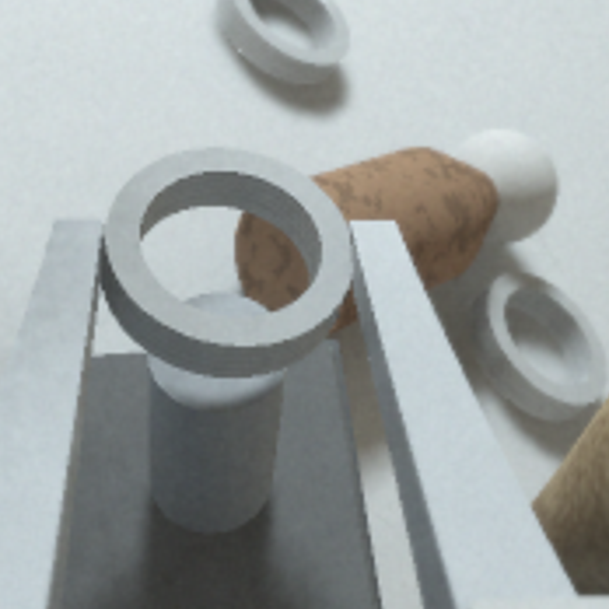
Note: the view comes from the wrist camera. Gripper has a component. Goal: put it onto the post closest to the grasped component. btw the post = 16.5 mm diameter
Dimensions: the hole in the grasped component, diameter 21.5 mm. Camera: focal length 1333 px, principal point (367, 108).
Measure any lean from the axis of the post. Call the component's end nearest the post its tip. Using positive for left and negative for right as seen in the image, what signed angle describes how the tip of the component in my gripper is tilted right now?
7.1°

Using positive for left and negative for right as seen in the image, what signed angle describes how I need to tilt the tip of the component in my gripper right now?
-7.1°

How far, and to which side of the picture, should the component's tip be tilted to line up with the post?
7.1° to the right

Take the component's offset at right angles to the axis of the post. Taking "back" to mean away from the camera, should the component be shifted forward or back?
forward

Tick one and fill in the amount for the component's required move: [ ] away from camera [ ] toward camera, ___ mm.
Toward camera, 8.2 mm
